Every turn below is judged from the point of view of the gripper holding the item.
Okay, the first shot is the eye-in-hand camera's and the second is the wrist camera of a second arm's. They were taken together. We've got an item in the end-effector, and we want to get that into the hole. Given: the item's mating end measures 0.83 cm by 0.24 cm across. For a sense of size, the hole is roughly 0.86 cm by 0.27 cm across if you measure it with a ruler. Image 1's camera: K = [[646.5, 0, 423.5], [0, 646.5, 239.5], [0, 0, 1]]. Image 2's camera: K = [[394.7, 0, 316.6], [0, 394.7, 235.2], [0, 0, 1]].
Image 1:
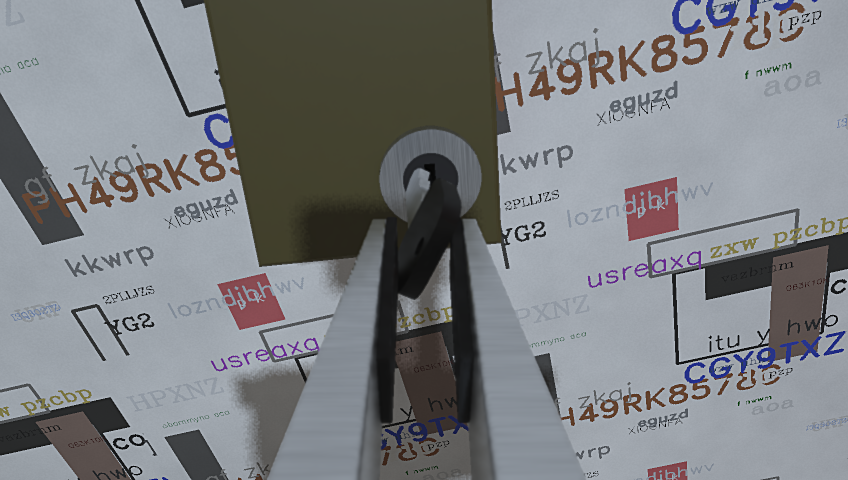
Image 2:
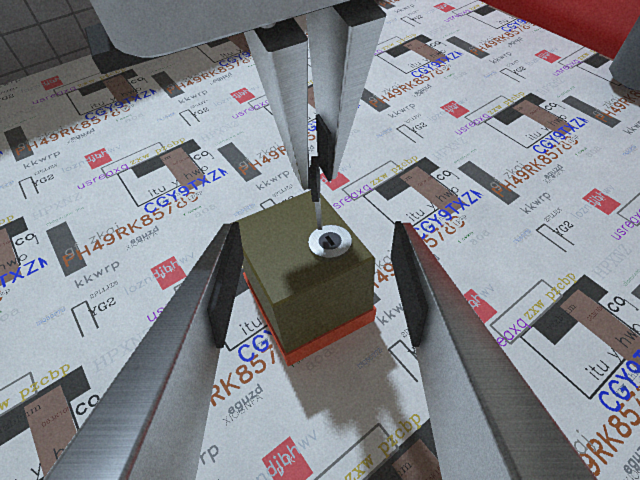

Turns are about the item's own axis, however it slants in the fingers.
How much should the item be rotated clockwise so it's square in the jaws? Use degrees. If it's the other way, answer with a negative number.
-26.3
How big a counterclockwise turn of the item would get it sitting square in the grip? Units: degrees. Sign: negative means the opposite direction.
26.3
